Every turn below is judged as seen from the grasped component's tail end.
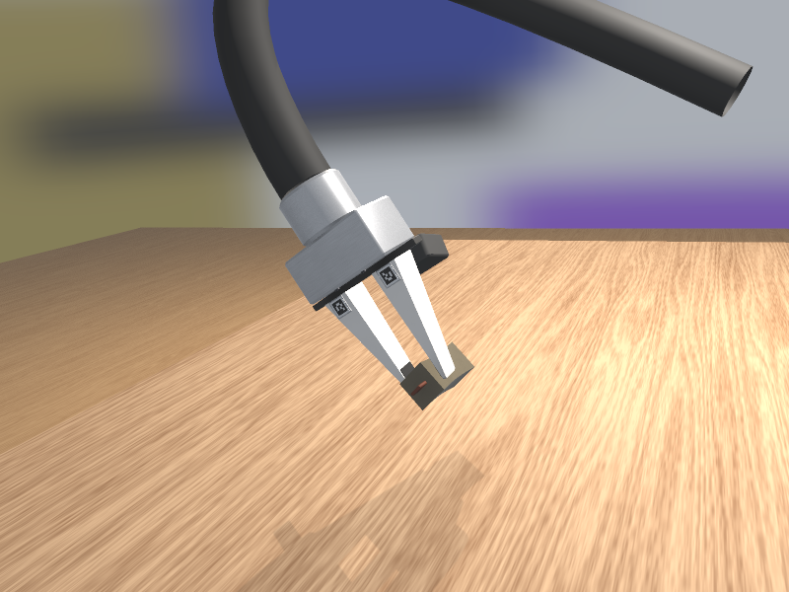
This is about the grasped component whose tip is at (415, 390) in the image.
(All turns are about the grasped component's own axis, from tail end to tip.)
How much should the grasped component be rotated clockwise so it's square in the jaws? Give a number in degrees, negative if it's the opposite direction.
-15
